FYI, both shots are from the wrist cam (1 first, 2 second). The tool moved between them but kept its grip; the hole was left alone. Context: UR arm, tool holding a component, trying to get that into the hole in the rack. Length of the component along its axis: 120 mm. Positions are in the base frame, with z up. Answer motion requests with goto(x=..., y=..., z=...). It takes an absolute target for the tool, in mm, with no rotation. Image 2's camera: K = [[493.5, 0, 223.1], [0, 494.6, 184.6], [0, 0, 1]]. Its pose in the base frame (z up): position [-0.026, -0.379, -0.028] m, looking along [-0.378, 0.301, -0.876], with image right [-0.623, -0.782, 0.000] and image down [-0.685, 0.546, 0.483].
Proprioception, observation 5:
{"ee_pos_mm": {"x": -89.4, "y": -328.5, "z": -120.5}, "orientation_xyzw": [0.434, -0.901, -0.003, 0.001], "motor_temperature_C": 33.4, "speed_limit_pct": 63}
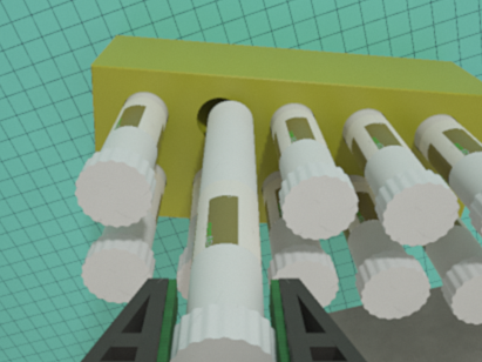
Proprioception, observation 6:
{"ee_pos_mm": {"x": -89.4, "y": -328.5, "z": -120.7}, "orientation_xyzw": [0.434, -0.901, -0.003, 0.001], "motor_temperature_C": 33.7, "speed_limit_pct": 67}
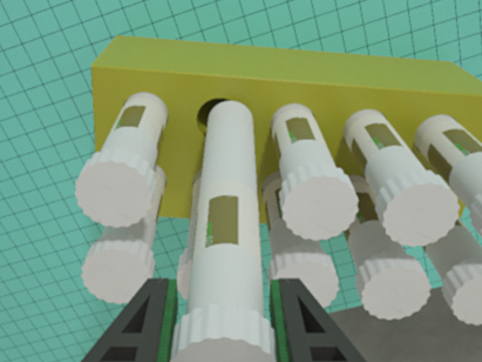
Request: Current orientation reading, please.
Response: [0.434, -0.901, -0.003, 0.001]
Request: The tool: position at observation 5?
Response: {"x": -89.4, "y": -328.5, "z": -120.5}
